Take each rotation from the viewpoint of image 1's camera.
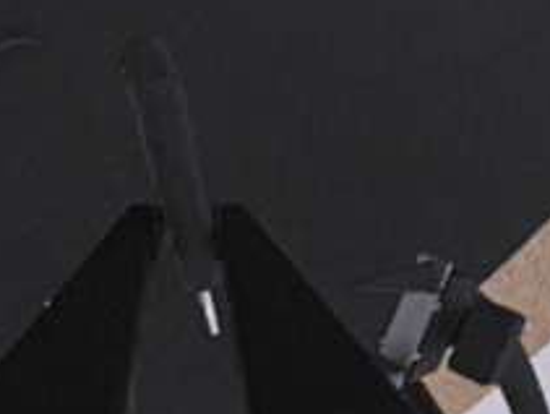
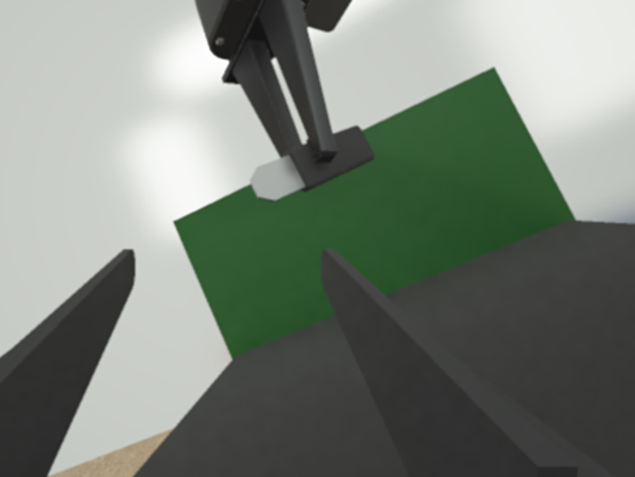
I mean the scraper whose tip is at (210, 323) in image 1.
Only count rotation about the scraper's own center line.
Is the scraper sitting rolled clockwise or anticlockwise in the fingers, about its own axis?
Anticlockwise
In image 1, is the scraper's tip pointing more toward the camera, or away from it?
Away
